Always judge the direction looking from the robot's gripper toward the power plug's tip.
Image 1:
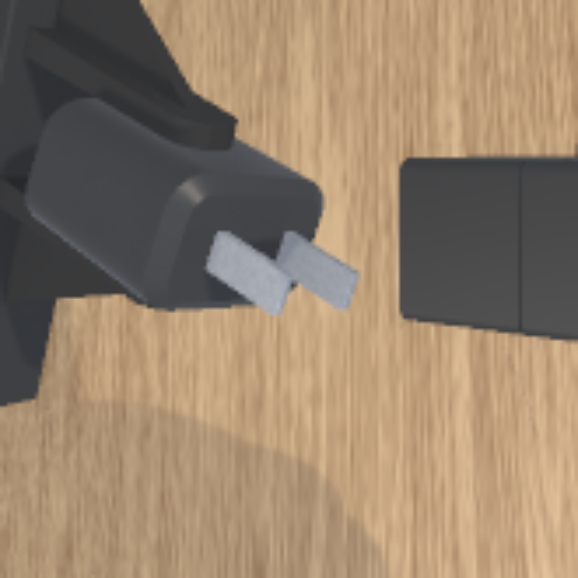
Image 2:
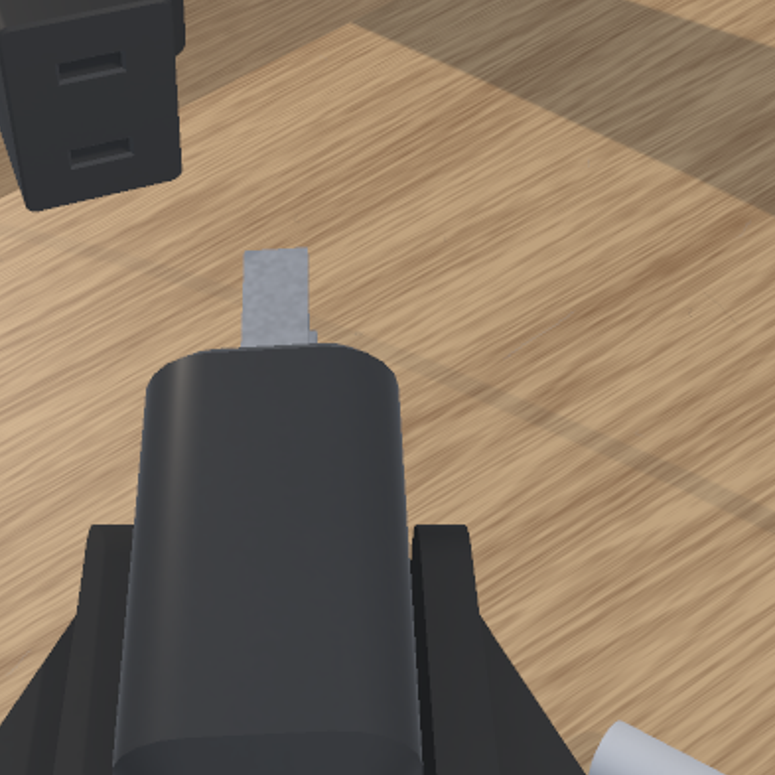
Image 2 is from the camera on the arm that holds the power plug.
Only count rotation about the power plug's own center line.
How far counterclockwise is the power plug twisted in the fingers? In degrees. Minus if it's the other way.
6
